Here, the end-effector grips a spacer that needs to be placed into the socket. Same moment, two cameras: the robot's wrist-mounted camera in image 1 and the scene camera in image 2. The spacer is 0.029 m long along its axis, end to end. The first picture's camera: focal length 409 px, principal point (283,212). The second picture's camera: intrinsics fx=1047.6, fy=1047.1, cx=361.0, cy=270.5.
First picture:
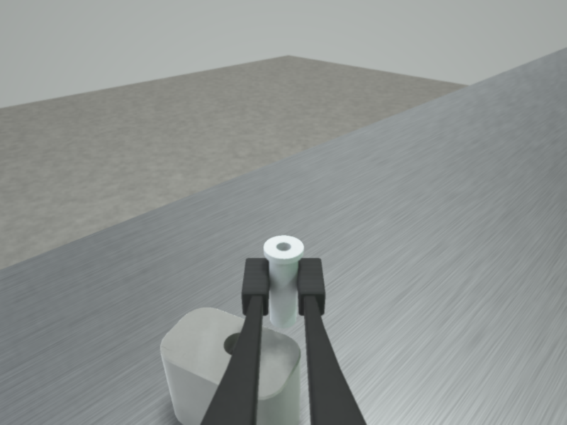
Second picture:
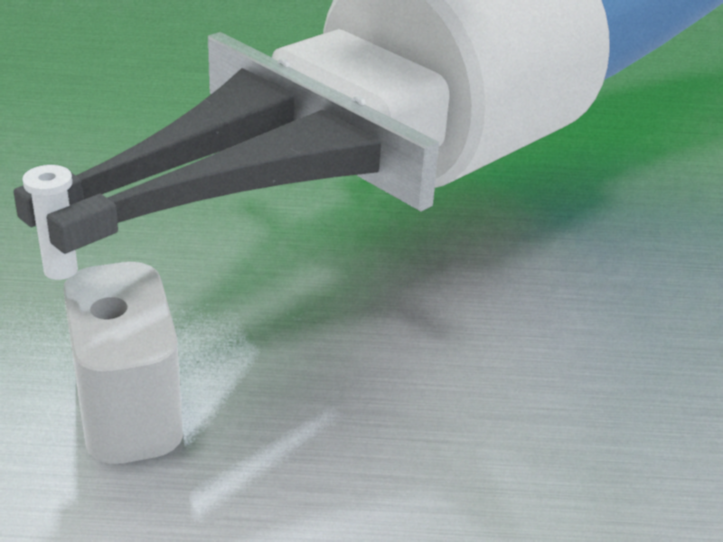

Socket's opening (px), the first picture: (238,343)
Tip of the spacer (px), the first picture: (283,318)
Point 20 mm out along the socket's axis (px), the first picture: (234,297)
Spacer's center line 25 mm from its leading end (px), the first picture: (283,257)
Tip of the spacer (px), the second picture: (60,270)
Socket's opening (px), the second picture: (108,308)
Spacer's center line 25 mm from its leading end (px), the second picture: (49,190)
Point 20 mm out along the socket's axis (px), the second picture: (102,246)
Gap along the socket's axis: 7 mm
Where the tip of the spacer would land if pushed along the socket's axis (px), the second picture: (63,289)
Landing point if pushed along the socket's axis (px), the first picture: (283,332)
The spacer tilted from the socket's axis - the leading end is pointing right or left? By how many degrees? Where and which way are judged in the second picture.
0°
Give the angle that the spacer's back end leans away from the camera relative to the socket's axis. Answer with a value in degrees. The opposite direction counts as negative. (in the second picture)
1
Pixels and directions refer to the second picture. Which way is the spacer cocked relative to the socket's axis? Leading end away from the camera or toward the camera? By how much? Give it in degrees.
Toward, 1°
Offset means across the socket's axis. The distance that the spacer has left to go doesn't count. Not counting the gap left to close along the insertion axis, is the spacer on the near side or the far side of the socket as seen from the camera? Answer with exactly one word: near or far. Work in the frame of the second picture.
far
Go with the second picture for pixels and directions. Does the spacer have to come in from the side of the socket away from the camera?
Yes
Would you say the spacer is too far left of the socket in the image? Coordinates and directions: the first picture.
No
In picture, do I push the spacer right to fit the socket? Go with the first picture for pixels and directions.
No
